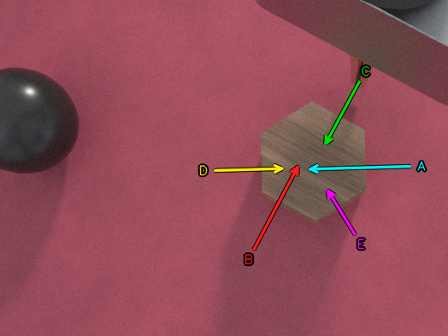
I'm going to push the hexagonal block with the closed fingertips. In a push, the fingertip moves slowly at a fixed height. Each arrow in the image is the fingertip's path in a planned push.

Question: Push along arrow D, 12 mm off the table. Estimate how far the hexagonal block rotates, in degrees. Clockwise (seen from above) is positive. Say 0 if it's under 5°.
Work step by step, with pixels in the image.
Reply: The push goes from (215, 170) to (281, 168).
In the image, it goes mostly right.
The center of mass is at (313, 165).
The push's line passes through the center of mass.
Pushing right, through the center of mass, slides it with almost no turn.
Answer: 0
